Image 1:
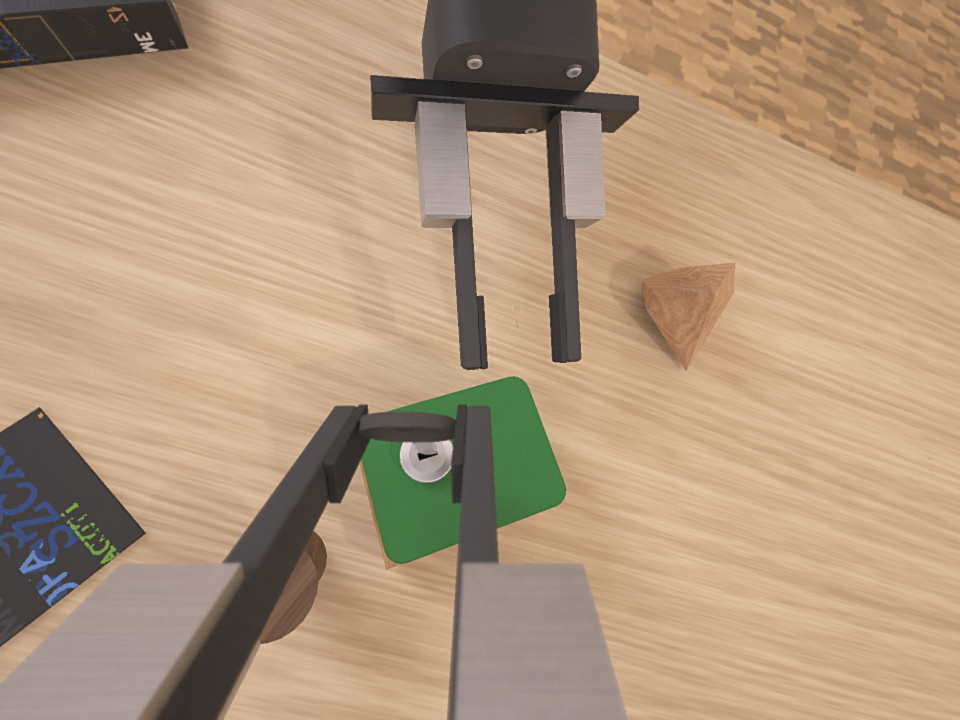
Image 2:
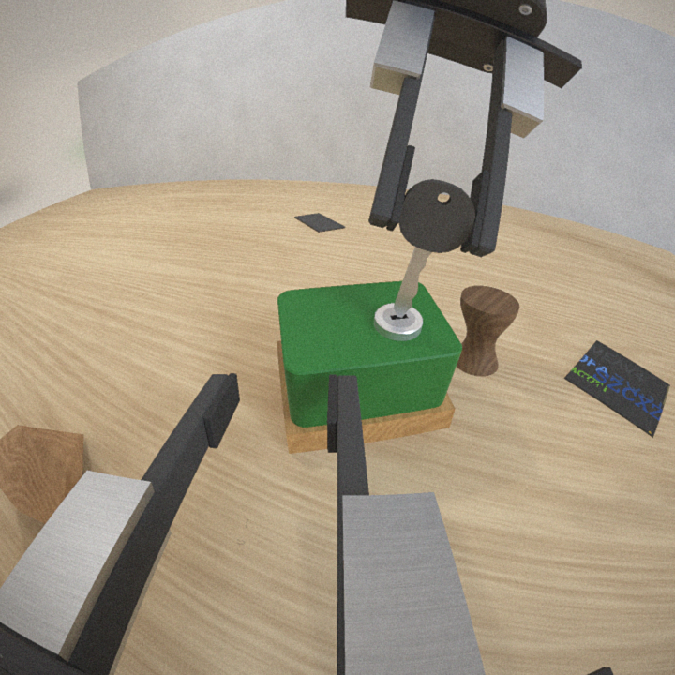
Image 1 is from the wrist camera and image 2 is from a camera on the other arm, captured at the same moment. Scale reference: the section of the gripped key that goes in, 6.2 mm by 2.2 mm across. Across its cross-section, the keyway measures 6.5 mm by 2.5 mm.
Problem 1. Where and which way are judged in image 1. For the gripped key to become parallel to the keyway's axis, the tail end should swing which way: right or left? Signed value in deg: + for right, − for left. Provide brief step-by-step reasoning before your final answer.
Leading end at (428, 451)
50 mm back along its center line: (402, 419)
If it were straight, that would be at (441, 419)
The difference has a component of 39.4 px left
At about 4.58 px/mm, that's 39.4 / 4.58 = 8.6 mm
Its tail end leans asin(8.6 / 50) = 10° that way, so its leading end points right
So: 10
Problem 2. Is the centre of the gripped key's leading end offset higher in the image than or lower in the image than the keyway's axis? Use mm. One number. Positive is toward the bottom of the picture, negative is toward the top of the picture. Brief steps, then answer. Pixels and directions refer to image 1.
Leading end at (428, 451), keyway at (427, 454)
Gap along the axis ≈ 1.5 mm
Pushed straight in, it lands at (427, 451)
Its miss has a component of 2.5 px toward the top of the picture
Scale that way ≈ 3.07 px/mm
Offset = 2.5 / 3.07 = 0.8 mm
So: -0.8
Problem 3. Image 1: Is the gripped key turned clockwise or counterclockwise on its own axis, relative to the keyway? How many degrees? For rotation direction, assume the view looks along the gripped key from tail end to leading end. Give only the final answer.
Clockwise, 19 deg
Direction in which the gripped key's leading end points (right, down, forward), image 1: [0.00, 0.34, 0.94]
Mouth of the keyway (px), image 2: (399, 316)
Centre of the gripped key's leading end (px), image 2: (399, 315)
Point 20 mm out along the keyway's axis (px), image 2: (406, 270)
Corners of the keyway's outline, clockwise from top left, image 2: (389, 315), (406, 314), (408, 318), (391, 319)
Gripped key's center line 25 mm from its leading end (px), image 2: (422, 256)
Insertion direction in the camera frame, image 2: [-0.02, 0.75, 0.66]
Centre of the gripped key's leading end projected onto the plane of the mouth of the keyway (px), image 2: (399, 318)
